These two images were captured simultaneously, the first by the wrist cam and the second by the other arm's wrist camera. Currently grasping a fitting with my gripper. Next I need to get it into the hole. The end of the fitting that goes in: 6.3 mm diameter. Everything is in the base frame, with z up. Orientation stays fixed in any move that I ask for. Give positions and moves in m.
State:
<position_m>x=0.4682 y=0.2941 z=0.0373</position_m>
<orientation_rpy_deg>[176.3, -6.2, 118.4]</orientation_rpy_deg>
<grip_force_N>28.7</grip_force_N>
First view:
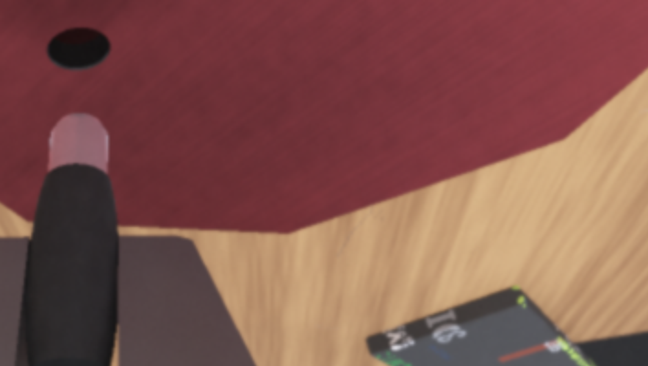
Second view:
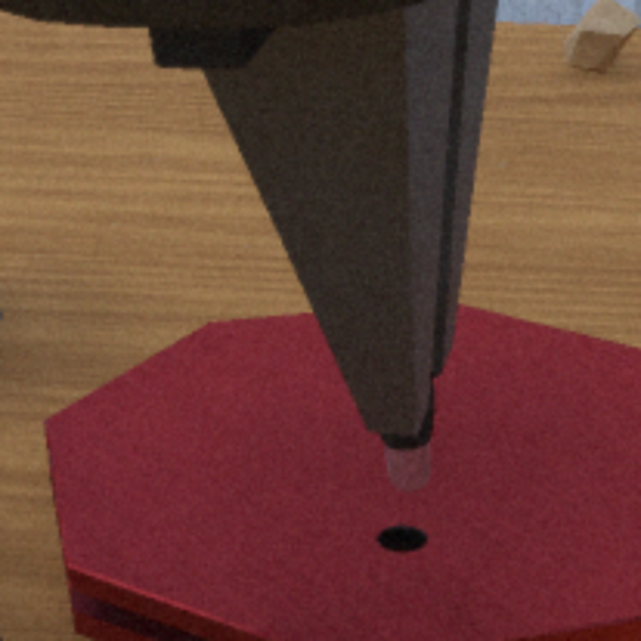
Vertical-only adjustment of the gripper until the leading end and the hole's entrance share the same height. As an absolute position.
x=0.4682 y=0.2941 z=0.0268
